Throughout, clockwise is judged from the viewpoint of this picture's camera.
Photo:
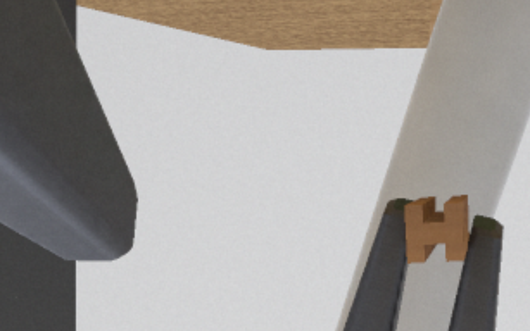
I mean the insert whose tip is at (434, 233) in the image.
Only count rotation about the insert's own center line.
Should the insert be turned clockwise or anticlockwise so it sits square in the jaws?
clockwise

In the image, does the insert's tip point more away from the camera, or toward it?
toward
